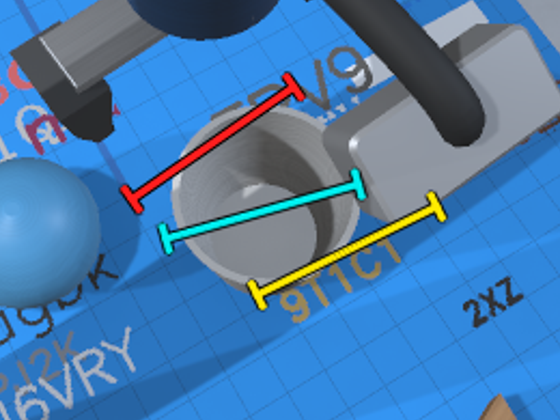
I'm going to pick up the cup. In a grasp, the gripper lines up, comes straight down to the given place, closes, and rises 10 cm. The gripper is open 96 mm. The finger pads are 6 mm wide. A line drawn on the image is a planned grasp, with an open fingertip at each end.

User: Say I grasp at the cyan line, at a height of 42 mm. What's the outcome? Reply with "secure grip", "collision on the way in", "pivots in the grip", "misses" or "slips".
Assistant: secure grip
